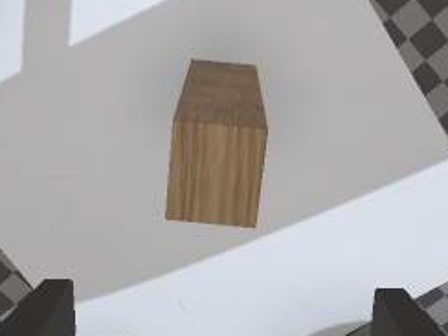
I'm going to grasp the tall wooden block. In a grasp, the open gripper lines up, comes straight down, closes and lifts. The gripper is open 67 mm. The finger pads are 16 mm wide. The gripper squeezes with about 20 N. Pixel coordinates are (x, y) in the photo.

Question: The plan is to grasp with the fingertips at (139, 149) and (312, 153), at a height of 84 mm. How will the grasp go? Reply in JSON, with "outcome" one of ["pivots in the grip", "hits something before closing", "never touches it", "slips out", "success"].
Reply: {"outcome": "success"}
